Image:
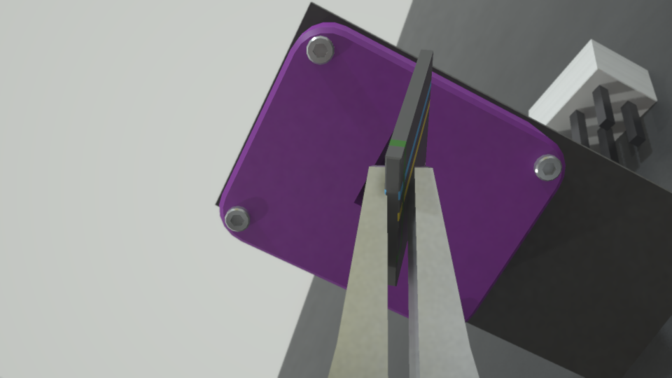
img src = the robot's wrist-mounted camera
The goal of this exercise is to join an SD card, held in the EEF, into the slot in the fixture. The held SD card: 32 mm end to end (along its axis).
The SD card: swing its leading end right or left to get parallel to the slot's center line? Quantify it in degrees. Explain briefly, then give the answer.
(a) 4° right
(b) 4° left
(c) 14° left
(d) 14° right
Leading end at [423, 111]
30 mm back along its center line: [393, 218]
If it were straight, that would be at [450, 157]
The difference has a component of 51.4 px left
At about 7.26 px/mm, that's 51.4 / 7.26 = 7.1 mm
Its rear end leans asin(7.1 / 30) = 14° that way, so its leading end points right
Answer: c
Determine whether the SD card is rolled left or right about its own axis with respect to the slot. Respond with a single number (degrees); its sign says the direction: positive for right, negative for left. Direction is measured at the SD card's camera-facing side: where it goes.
-26
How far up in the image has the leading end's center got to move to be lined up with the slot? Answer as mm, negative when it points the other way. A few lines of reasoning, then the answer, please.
Leading end at [423, 111], slot at [388, 156]
Gap along the axis ≈ 17.2 mm
Pushed straight in, it lands at [413, 94]
Its miss has a component of 62.8 px up in the image
Scale that way ≈ 4.65 px/mm
Offset = 62.8 / 4.65 = 13.5 mm
Answer: -13.5
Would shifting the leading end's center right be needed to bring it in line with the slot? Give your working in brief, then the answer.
Leading end at [423, 111], slot at [388, 156]
Gap along the axis ≈ 17.2 mm
Pushed straight in, it lands at [413, 94]
Its miss has a component of 22.9 px right
Scale that way ≈ 4.75 px/mm
Offset = 22.9 / 4.75 = 4.8 mm
Answer: No
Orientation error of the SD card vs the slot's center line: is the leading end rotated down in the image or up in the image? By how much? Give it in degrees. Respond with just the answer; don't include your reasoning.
19° up
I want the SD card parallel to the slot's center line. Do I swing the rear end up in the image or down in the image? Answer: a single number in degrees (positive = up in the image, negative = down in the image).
+19
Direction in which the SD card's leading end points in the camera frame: [0.25, -0.61, 0.75]
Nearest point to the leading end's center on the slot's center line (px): [394, 182]
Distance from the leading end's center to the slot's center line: 14.3 mm
